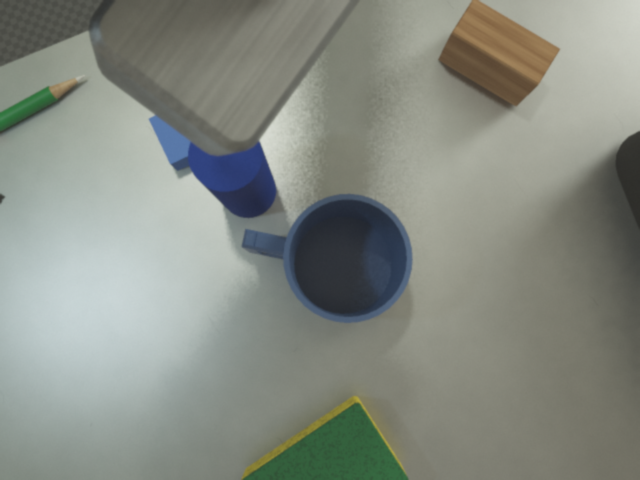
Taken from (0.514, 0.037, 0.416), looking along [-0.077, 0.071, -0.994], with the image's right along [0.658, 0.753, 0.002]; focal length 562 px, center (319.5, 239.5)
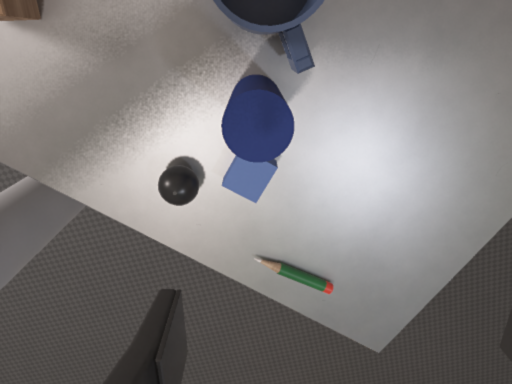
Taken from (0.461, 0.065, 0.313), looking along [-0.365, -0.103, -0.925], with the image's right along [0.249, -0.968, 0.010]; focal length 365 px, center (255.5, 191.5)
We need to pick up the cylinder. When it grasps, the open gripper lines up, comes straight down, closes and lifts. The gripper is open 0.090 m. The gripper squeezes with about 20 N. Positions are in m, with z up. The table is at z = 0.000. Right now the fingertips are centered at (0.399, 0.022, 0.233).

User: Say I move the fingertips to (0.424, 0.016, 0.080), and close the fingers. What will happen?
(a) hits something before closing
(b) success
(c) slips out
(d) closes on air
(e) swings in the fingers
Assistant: a
